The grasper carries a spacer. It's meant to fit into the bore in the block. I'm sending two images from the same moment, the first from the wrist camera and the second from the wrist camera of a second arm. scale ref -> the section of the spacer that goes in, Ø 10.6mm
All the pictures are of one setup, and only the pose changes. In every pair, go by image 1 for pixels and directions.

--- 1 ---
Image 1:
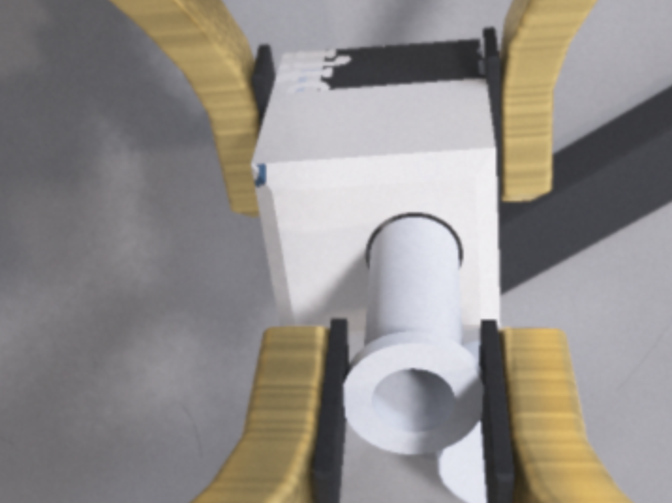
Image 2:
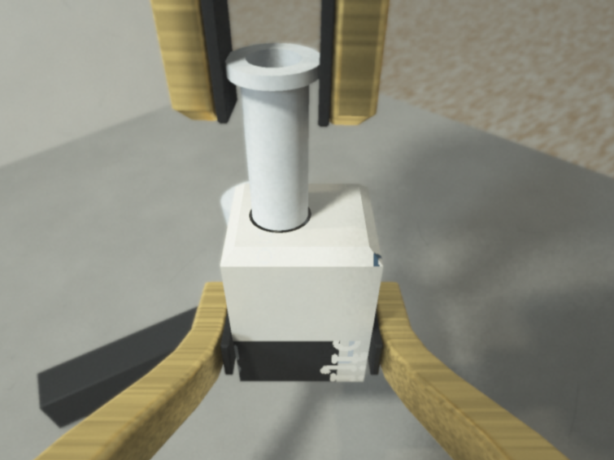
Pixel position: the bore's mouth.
(414, 254)

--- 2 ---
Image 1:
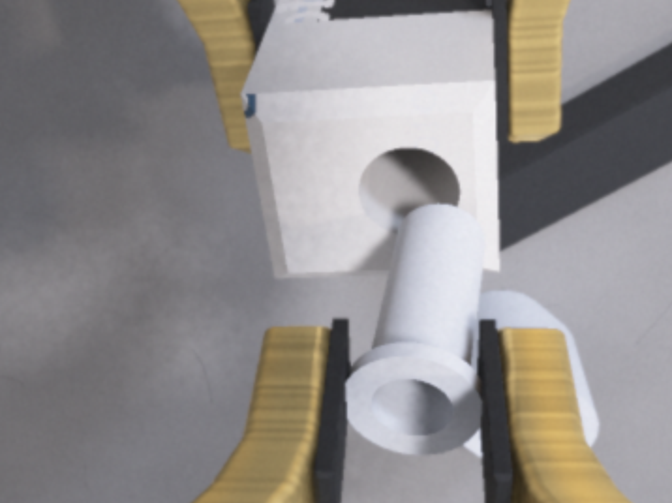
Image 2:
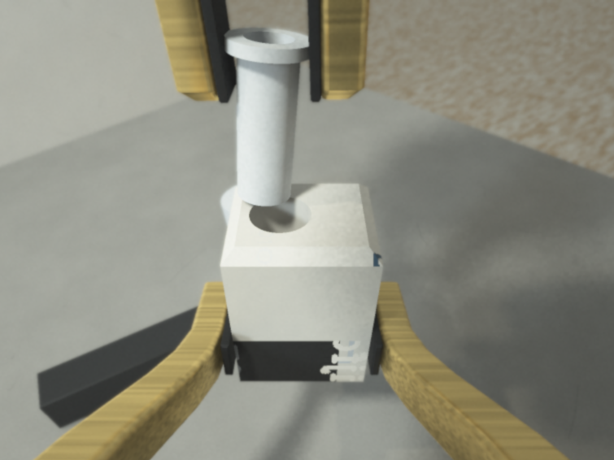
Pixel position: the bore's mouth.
(409, 192)

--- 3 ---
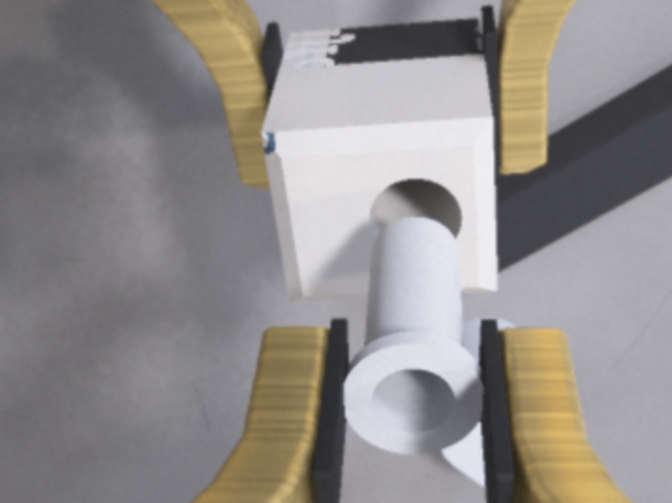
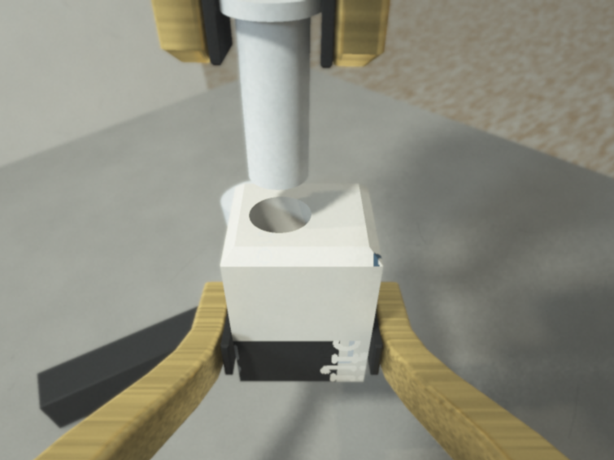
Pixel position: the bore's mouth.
(415, 219)

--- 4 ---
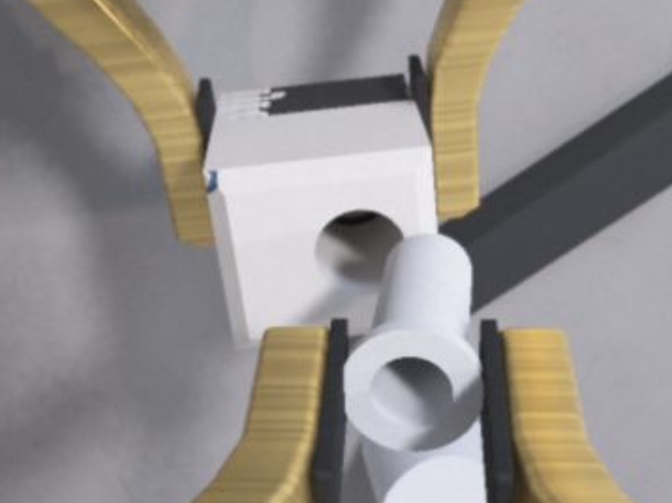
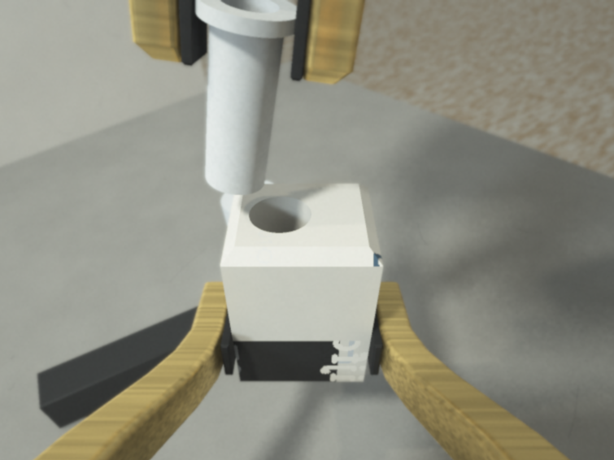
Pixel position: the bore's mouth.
(360, 252)
